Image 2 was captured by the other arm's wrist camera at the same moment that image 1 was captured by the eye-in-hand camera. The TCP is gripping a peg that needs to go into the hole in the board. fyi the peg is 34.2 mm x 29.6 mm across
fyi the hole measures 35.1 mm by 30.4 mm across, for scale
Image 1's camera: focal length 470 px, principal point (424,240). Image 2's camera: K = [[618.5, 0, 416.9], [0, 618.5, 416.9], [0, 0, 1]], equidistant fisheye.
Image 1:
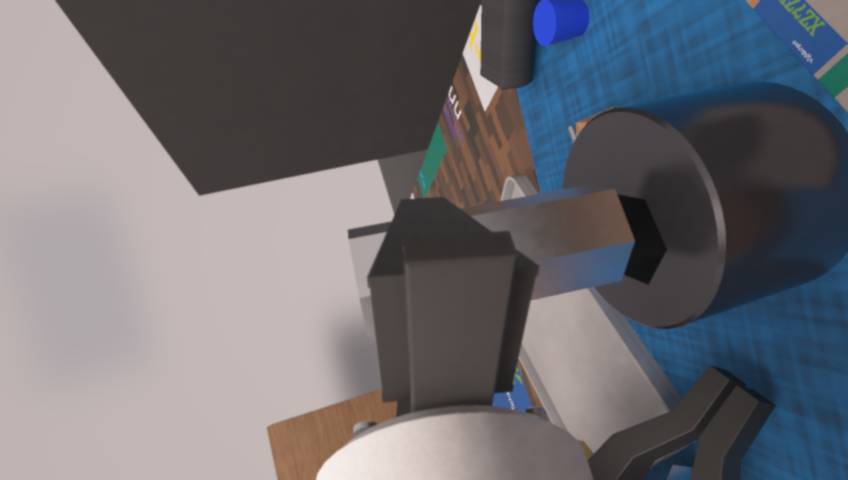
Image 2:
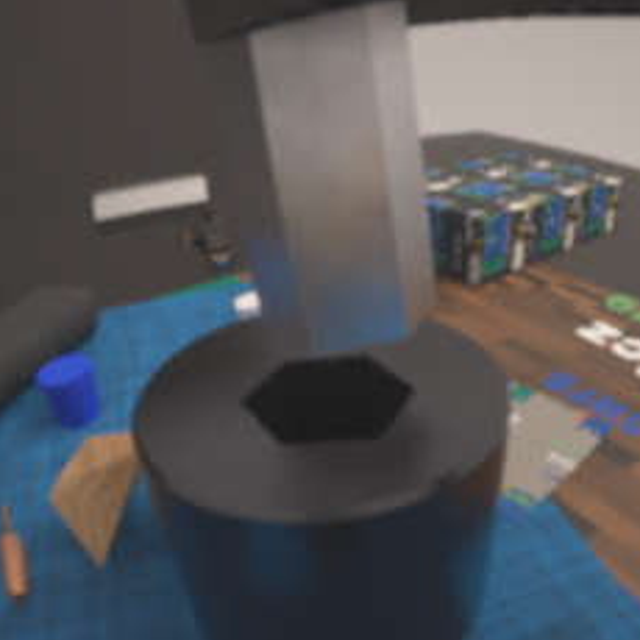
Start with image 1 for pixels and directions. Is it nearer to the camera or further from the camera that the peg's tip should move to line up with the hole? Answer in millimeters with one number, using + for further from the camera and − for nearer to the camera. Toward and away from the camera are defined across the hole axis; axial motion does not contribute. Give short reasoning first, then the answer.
Image 1: tip at (603,231), hole at (628,237)
Image 2: tip at (350,313), hole at (328,395)
Let g be the gap along the axis, d the offset away from image 1's camera, and s the offset downward in image 1
s ≈ -4.4 mm
In image 1 it looks 6.6 mm out along the axis: 0.8 g + 0.6 d + 0.01 s = 6.6
In image 2 it looks 5.6 mm across the axis (right is positive): -0.93 d + 0.36 s = 5.6
Solving: g = 14.1 mm, d = -7.7 mm
Answer: 7.7

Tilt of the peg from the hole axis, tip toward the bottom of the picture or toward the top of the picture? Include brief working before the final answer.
Tip at (603,231)
50 mm back along its center line: (457,260)
If it were straight, that would be at (463,269)
The difference has a component of 10.6 px toward the top of the picture
At about 3.24 px/mm, that's 10.6 / 3.24 = 3.3 mm
Its rear end leans asin(3.3 / 50) = 4° that way, so its tip points toward the bottom of the picture
Answer: down

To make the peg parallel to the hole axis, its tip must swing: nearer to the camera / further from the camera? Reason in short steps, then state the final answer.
If it were straight, the peg would be seen about 56° from end-on
It's seen about 61° from end-on
Its rear end leans 61 - 56 = 5° further from the camera, so its tip points nearer to the camera
Answer: further

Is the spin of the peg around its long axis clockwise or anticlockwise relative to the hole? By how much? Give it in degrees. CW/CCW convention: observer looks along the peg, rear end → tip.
anticlockwise, 3°

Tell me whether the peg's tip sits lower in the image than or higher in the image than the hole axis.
higher
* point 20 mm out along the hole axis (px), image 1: (579,251)
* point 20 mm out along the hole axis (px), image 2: (321,301)
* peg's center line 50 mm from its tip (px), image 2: (308,51)
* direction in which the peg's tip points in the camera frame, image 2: [0.11, 0.82, 0.56]
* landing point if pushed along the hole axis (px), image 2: (353,375)
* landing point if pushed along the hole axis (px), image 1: (638,221)

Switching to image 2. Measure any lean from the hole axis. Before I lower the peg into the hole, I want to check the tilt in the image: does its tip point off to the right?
Yes
